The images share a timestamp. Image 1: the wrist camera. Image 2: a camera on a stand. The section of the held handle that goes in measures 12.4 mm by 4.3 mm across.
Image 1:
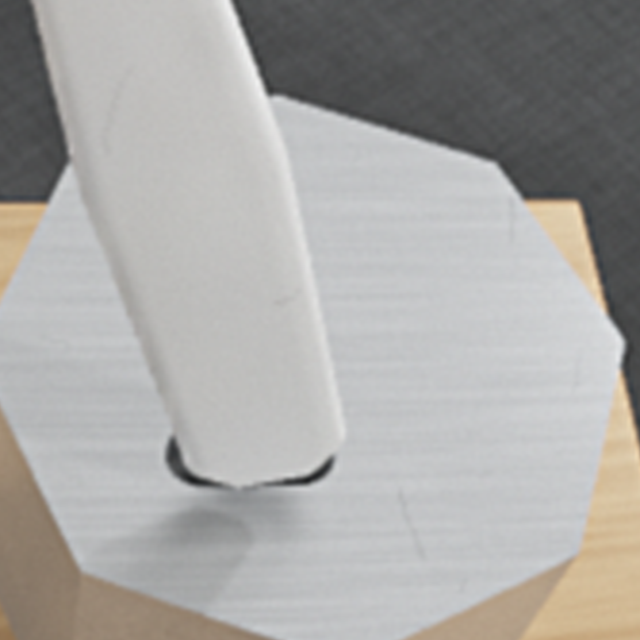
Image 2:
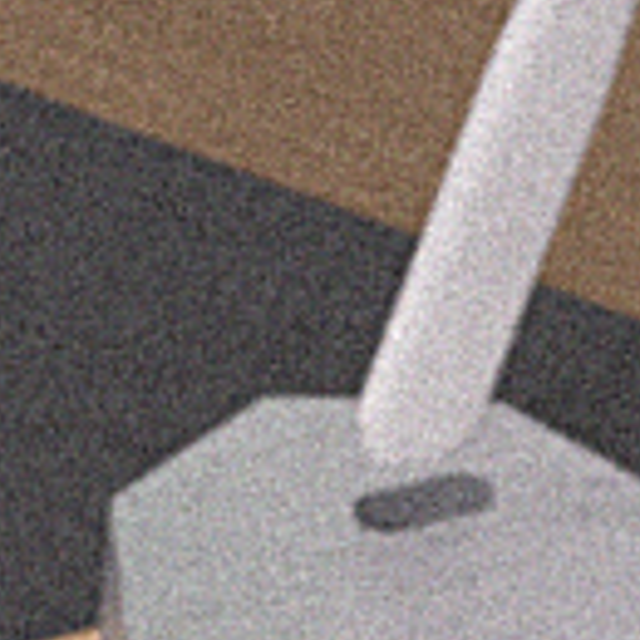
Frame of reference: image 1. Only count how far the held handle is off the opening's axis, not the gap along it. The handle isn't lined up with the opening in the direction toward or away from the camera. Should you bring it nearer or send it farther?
Farther
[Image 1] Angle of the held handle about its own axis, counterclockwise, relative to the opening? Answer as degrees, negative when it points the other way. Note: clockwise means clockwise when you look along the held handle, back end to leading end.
2.1
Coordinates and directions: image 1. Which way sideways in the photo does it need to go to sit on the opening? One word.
left
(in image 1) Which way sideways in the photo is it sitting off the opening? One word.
right
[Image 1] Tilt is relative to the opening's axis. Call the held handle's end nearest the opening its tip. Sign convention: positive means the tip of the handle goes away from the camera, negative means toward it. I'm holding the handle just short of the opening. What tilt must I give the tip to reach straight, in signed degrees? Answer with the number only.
-6.4
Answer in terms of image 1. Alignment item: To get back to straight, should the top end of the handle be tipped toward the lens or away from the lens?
The top end should be tipped 6.4° away from the lens.
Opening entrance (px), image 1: [250, 454]
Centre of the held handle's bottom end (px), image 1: [271, 466]
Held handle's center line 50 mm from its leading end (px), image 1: [145, 54]
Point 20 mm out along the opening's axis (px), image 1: [287, 316]
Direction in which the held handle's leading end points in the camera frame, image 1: [0.26, 0.63, 0.73]
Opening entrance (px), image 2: [424, 501]
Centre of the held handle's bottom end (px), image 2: [403, 455]
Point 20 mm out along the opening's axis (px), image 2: [449, 318]
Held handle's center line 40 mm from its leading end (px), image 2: [554, 64]
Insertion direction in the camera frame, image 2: [-0.05, 0.88, 0.47]
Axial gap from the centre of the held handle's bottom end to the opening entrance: 3.3 mm
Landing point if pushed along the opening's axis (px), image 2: [399, 484]
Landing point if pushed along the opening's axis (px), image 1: [265, 486]
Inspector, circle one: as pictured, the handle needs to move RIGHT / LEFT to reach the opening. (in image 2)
Right
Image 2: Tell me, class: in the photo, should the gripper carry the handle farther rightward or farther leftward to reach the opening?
It should carry it farther rightward.
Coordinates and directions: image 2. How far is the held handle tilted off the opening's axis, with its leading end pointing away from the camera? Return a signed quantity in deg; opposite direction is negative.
-10.2
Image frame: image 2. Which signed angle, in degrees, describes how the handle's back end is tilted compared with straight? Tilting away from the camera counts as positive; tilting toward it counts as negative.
+10.2°
